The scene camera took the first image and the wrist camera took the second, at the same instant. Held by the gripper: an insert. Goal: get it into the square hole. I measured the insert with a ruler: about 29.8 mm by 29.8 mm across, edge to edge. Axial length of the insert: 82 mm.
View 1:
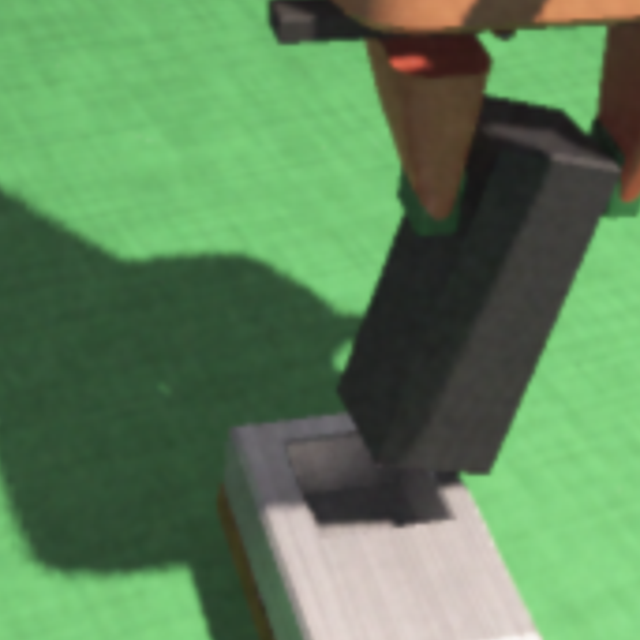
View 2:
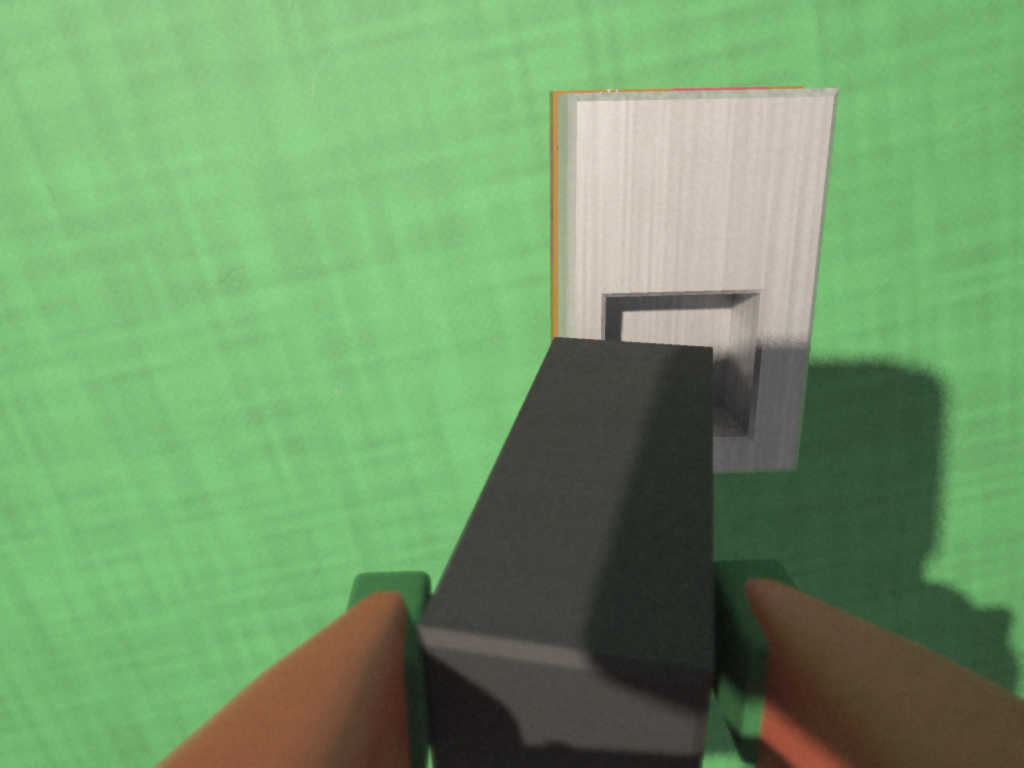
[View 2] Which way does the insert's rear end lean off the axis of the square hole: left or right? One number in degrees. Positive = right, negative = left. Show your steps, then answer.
Tip at (629, 408)
50 mm back along its center line: (596, 568)
If it were straight, that would be at (694, 537)
The difference has a component of 92.7 px left
At about 7.07 px/mm, that's 92.7 / 7.07 = 13.1 mm
Its rear end leans asin(13.1 / 50) = 15° that way, so its tip points right
Answer: -15
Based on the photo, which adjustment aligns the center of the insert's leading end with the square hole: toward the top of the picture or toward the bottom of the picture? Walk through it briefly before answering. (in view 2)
Tip at (629, 408), square hole at (680, 370)
Gap along the axis ≈ 6.6 mm
Pushed straight in, it lands at (623, 397)
Its miss has a component of 26.0 px toward the bottom of the picture
Scale that way ≈ 4.6 px/mm
Offset = 26.0 / 4.6 = 5.7 mm
Answer: up
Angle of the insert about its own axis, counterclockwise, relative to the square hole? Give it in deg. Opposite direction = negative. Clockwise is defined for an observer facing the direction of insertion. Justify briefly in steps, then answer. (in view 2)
Across its tip, its midline runs from (561, 403) to (699, 414)
Matched to the square hole, that would run from (561, 403) to (699, 414)
So it's rolled about 0°
Answer: 0
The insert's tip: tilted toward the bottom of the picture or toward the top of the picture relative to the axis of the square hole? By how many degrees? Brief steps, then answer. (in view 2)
Tip at (629, 408)
50 mm back along its center line: (596, 568)
If it were straight, that would be at (694, 537)
The difference has a component of 36.9 px toward the bottom of the picture
At about 6.24 px/mm, that's 36.9 / 6.24 = 5.9 mm
Its rear end leans asin(5.9 / 50) = 7° that way, so its tip points toward the top of the picture
Answer: 7 deg up
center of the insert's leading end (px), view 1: (410, 436)
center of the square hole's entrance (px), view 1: (367, 478)
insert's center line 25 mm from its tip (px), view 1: (446, 347)
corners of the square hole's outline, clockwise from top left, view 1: (285, 442), (408, 426), (451, 516), (321, 535)
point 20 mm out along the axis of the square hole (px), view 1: (376, 414)
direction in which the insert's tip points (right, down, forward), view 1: [-0.31, 0.86, 0.41]
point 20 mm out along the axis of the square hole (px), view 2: (707, 404)
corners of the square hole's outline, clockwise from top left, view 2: (606, 298), (762, 294), (749, 438), (603, 442)
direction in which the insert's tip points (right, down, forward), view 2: [0.22, -0.43, 0.88]
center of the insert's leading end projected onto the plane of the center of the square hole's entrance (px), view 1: (406, 456)
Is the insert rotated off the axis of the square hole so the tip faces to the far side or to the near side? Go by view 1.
near side
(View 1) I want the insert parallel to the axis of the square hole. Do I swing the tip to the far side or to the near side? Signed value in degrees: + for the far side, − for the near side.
12
